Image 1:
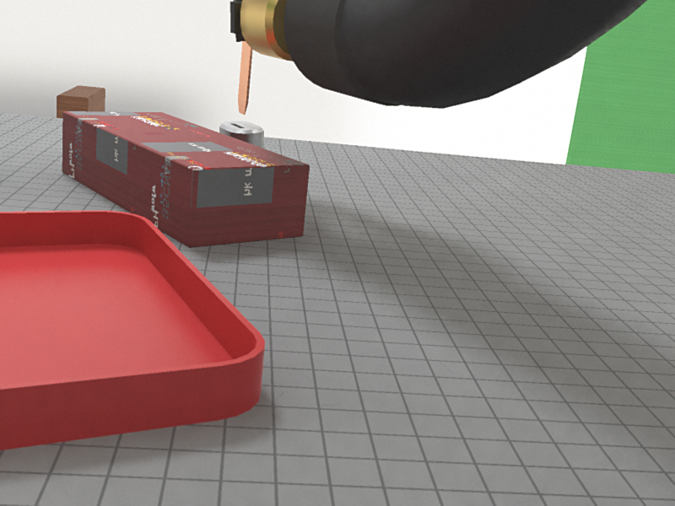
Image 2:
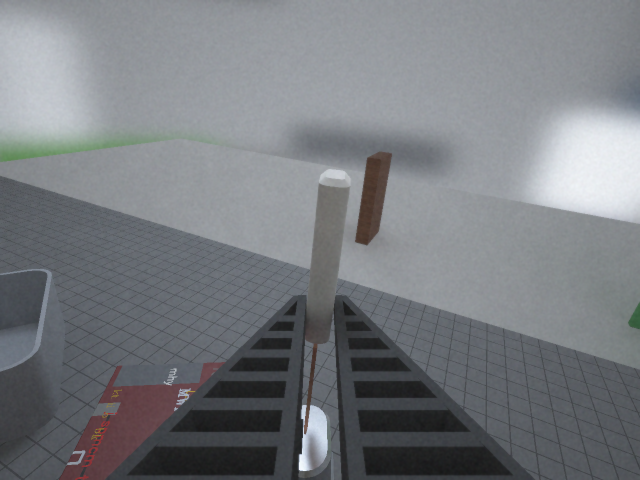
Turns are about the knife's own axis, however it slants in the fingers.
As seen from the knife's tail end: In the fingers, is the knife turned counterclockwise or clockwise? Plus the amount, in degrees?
Clockwise, 4°
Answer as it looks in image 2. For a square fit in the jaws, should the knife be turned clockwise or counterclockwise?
Counterclockwise
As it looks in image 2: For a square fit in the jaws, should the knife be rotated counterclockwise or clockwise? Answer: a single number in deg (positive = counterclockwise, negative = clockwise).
4
